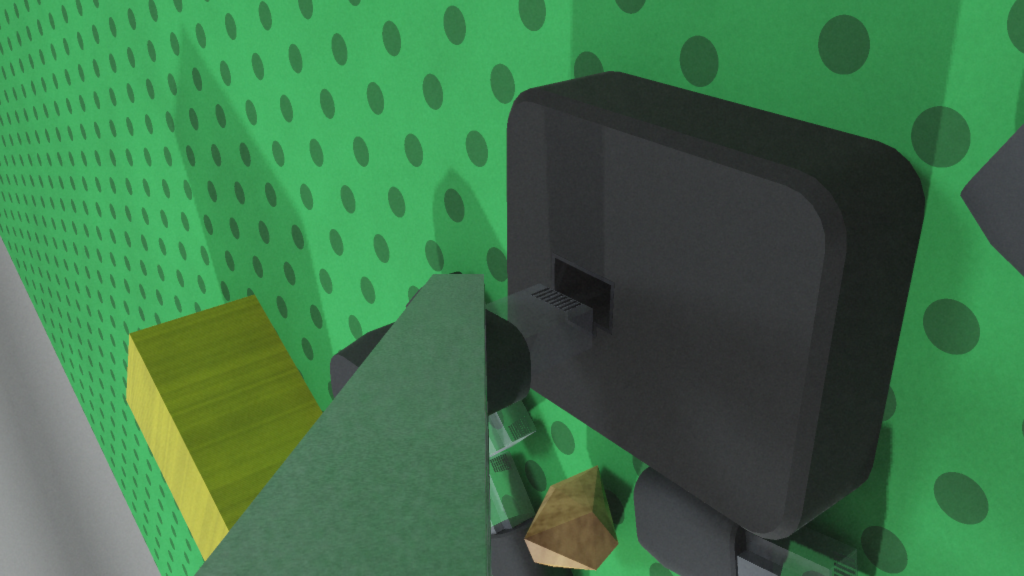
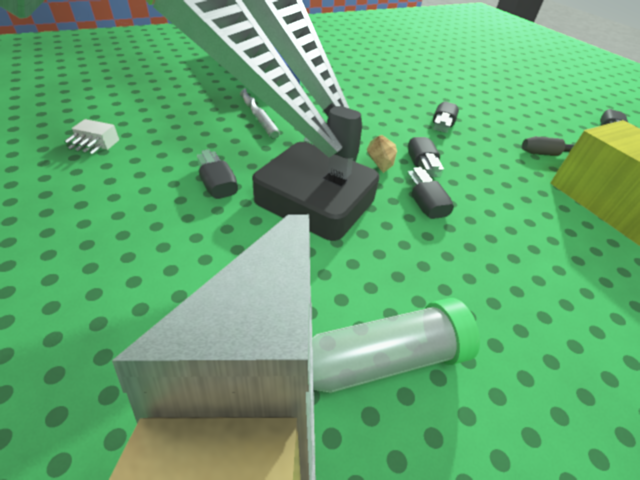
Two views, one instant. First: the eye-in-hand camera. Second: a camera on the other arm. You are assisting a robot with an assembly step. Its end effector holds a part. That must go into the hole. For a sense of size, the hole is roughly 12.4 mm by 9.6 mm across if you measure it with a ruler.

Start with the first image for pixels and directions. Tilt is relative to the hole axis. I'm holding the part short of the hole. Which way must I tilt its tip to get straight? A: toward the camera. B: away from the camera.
A
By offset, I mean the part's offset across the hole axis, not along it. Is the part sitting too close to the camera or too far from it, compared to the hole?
Too far
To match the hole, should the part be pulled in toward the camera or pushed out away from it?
Pulled in
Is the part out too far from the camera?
Yes
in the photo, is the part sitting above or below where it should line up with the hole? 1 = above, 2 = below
2
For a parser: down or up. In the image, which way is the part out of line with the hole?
down
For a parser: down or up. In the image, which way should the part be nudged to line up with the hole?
up
